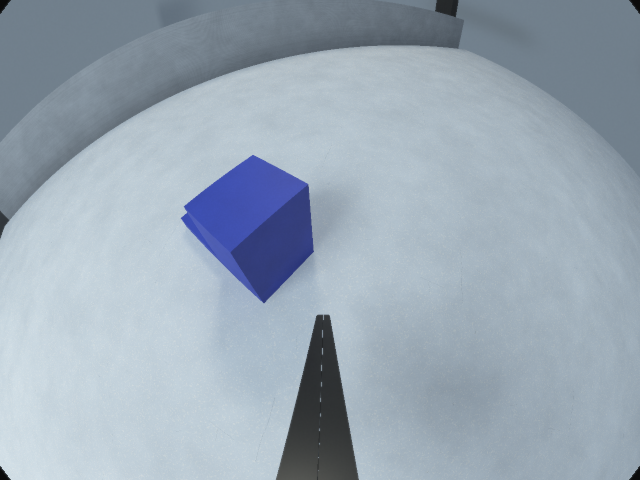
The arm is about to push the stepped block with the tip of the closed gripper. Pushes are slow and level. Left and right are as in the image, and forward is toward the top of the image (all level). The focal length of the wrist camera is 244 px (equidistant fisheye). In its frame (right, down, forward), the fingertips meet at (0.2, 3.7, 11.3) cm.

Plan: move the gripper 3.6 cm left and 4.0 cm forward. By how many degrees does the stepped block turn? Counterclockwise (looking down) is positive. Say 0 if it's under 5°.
0

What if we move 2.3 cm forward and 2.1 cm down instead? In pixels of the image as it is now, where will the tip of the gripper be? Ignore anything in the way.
(323, 289)

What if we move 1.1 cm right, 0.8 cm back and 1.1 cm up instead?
(347, 328)

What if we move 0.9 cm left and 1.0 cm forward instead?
(305, 298)

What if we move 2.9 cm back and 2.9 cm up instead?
(322, 376)
